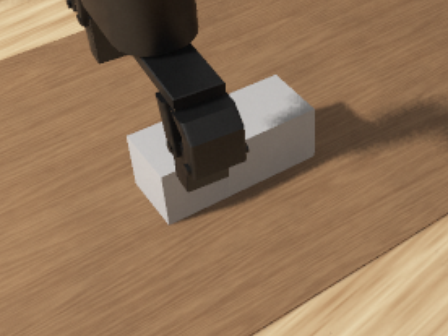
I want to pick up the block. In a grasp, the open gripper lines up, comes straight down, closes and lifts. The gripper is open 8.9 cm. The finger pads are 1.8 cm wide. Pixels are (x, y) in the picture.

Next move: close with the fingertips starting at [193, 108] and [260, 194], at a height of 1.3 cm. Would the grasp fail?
No
